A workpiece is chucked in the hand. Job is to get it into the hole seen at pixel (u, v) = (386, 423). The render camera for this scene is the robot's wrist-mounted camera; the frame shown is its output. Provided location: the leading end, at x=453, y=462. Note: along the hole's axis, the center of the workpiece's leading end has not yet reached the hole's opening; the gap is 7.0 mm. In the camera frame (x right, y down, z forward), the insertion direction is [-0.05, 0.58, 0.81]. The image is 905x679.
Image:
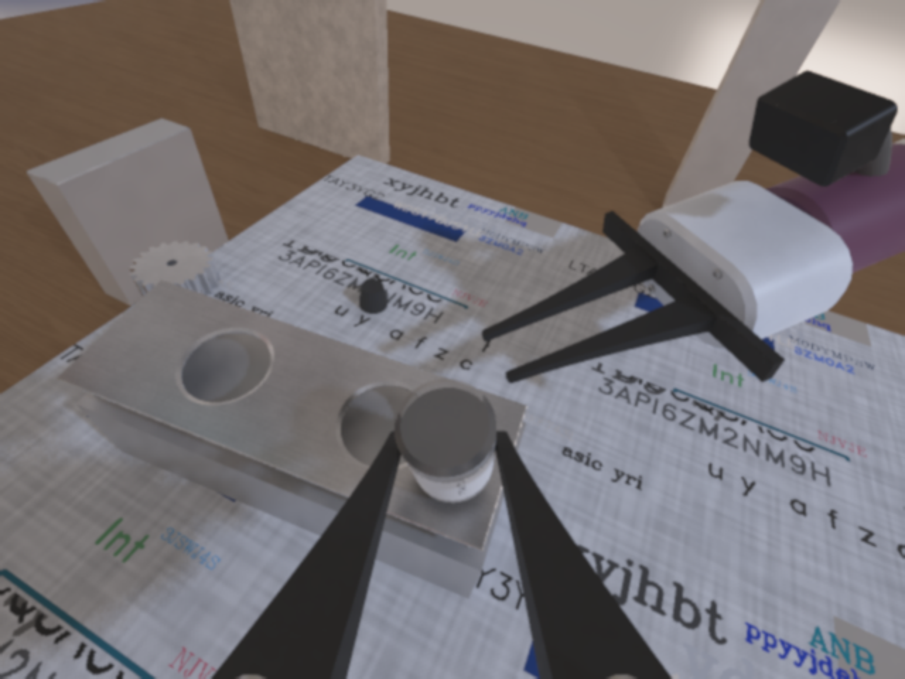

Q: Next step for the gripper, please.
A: Tilt the workpiece's back end 7° to the right and 7° away from the viewer, pivoting on its leading end. Move the workpiece 25.1 mm to the left and 20.3 mm away from the viewer. Then guide it straight in.
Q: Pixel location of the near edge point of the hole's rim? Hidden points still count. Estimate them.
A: x=385, y=466
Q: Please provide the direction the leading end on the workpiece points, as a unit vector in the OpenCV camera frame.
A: [0.05, 0.47, 0.88]
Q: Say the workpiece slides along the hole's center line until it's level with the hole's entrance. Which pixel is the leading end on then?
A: x=452, y=469
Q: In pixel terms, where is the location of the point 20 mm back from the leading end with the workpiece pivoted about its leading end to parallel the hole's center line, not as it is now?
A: x=456, y=439
